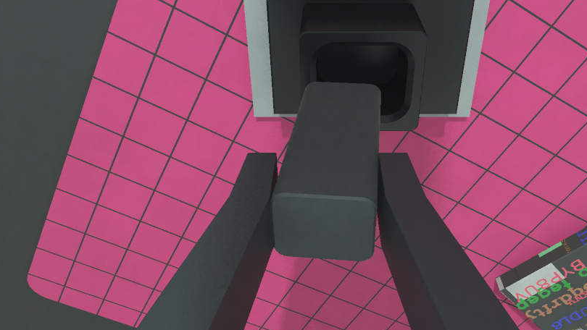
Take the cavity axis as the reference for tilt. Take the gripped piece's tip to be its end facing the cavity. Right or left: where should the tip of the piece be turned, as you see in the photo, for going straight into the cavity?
left

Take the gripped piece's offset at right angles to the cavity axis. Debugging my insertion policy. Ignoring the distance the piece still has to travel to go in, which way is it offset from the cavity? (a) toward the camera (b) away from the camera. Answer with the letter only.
b

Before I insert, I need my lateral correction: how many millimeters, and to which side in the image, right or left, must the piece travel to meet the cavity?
7 mm, right
